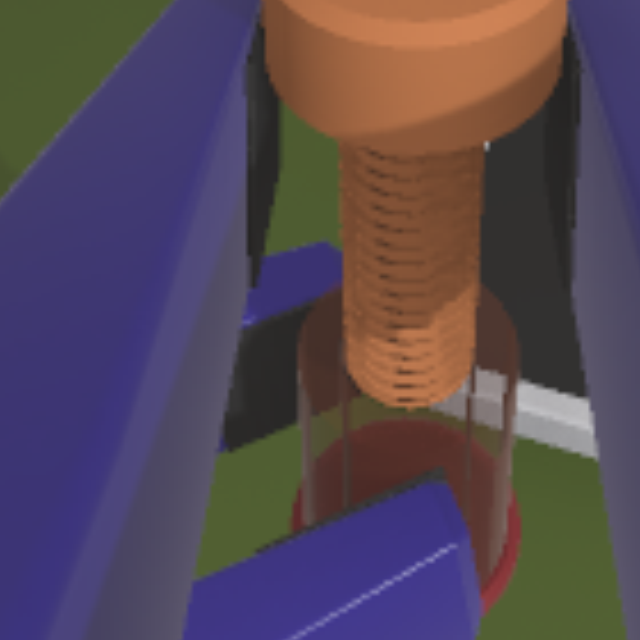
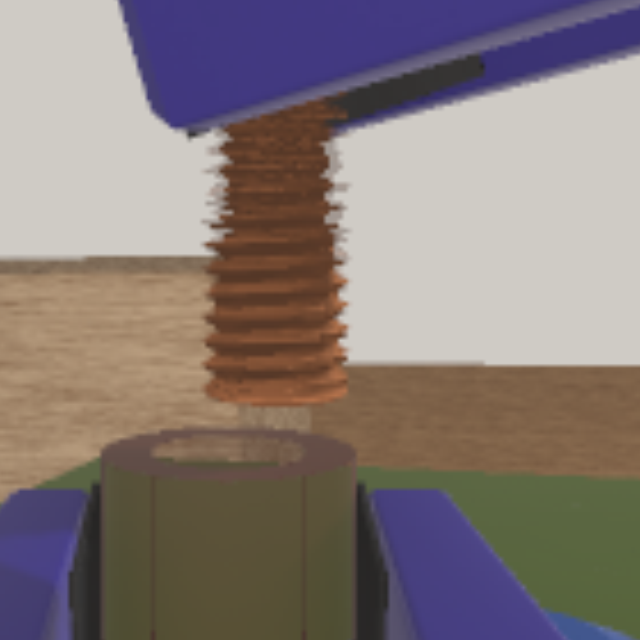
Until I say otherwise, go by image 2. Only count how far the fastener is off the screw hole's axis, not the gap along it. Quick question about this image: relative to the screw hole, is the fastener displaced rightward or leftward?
It's displaced rightward.
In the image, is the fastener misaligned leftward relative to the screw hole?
No
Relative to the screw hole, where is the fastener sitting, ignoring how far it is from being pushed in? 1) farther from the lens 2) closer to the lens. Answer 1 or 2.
2
